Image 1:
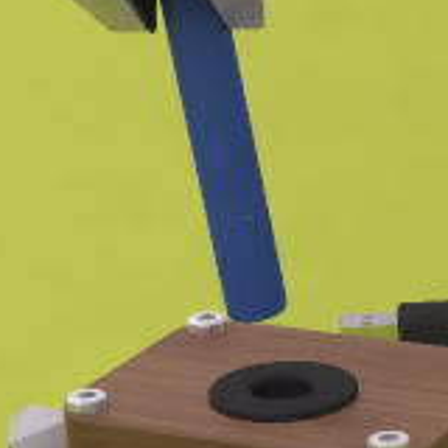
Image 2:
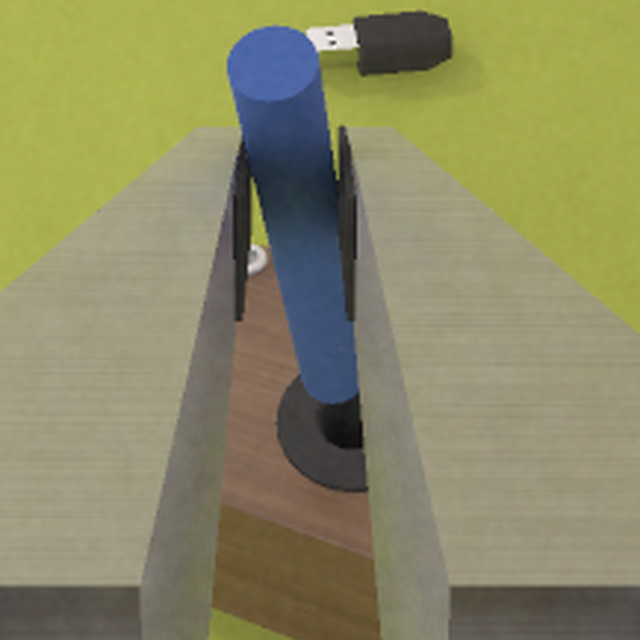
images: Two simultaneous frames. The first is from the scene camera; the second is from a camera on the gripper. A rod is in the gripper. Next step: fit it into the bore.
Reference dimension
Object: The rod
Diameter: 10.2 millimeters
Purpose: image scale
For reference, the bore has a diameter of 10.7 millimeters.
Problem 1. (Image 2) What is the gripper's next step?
Tilt the rod's back end 5° right and 10° to the far side, pivoting on its tip. Move the rod 3 mm right. Then slide it straight in.
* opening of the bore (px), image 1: (282, 386)
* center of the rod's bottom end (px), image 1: (257, 307)
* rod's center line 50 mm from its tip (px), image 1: (199, 32)
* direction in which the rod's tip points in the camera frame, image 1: [0.19, 0.88, 0.43]
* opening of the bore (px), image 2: (351, 418)
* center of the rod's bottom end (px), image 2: (333, 373)
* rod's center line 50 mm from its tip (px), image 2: (302, 217)
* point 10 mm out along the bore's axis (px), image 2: (353, 385)
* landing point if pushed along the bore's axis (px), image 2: (331, 420)
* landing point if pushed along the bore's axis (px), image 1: (262, 386)
